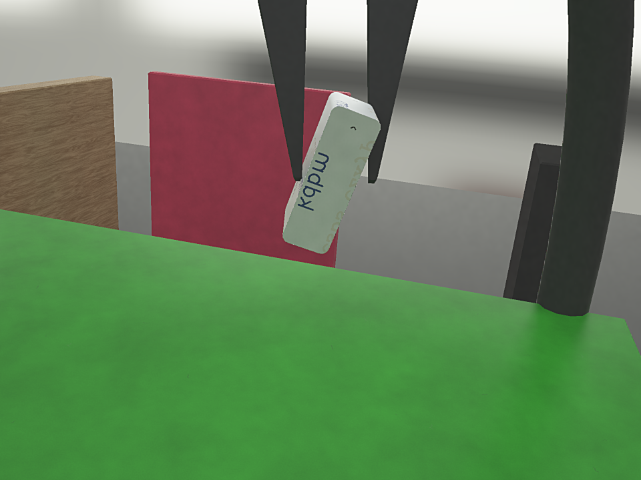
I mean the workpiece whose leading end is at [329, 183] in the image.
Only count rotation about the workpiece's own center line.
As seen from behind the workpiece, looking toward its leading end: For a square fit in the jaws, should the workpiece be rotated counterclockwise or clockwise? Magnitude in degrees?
clockwise, 19 degrees
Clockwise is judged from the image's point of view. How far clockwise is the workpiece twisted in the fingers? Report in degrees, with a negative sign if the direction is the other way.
19
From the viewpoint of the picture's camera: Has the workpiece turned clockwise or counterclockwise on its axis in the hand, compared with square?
clockwise
